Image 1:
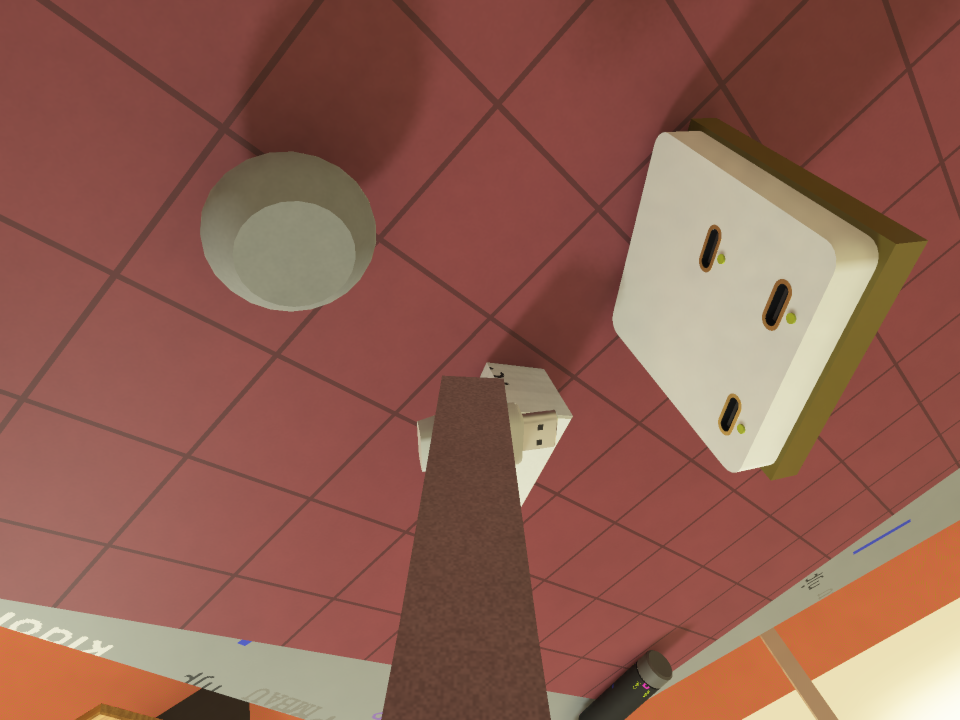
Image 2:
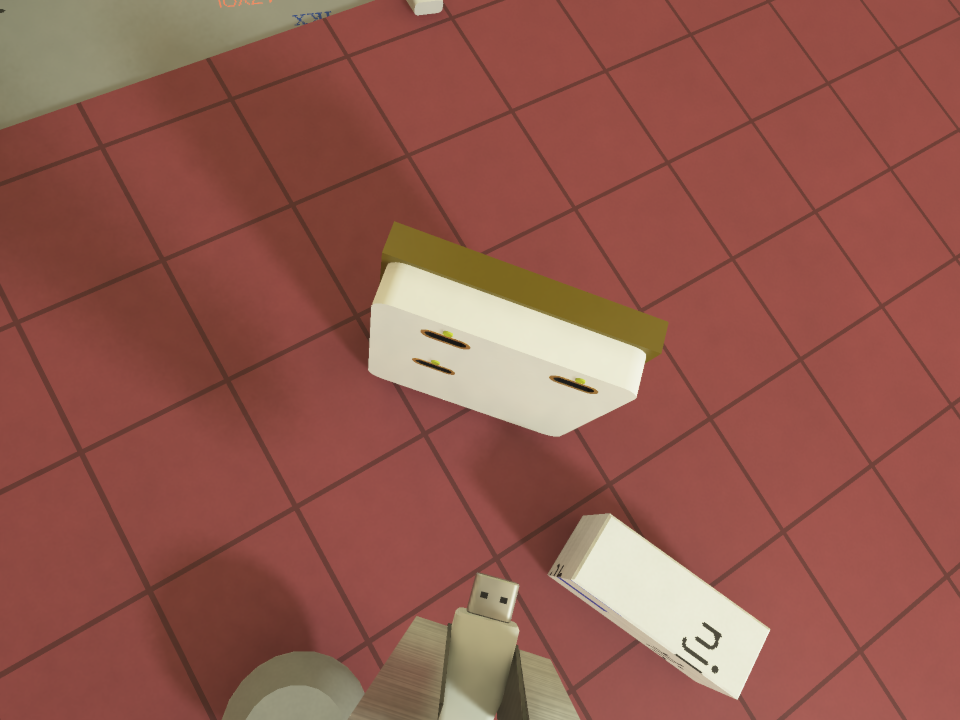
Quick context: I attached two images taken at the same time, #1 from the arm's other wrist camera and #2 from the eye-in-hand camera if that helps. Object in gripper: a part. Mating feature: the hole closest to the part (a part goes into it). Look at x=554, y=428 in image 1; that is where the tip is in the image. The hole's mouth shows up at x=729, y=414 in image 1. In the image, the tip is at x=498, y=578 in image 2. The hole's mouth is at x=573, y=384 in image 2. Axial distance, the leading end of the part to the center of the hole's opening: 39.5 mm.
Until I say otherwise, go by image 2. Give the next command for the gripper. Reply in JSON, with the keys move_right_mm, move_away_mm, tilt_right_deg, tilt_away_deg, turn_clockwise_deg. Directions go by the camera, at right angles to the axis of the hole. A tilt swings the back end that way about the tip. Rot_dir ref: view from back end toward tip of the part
{"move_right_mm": 4.0, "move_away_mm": -0.4, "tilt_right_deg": -1, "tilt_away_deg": -6, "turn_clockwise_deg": 5}
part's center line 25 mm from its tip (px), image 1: x=422, y=446
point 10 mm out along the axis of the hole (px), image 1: x=688, y=422
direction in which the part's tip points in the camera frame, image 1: [0.98, -0.11, 0.18]
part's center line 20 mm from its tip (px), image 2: x=468, y=692
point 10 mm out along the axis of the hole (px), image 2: x=560, y=431
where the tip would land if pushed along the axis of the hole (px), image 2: x=553, y=379
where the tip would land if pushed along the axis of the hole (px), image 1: x=731, y=396
